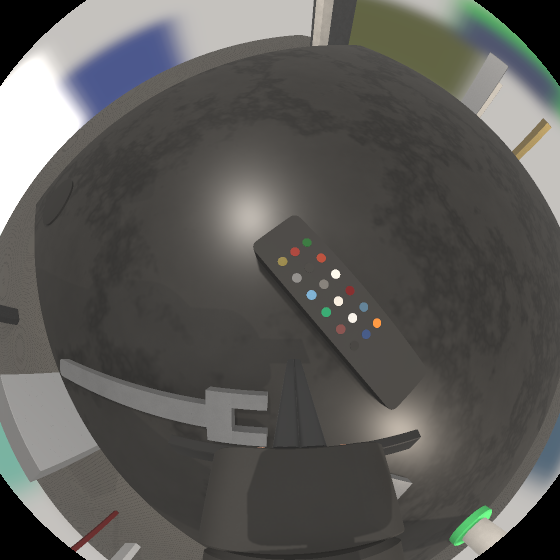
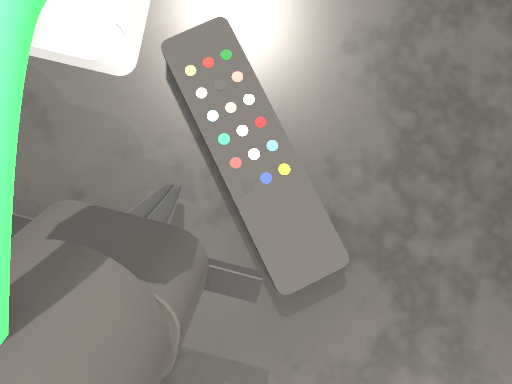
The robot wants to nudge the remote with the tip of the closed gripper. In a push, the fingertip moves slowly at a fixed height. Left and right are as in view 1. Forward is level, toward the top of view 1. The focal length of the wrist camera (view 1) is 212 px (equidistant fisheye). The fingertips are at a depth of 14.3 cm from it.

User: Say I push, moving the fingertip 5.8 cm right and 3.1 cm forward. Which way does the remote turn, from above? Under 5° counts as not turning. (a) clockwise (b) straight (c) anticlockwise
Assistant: c

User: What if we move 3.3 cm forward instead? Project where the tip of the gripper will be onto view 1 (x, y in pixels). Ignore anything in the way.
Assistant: (293, 316)

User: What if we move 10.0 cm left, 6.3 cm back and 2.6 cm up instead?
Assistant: (153, 437)

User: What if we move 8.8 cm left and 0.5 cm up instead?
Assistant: (174, 355)
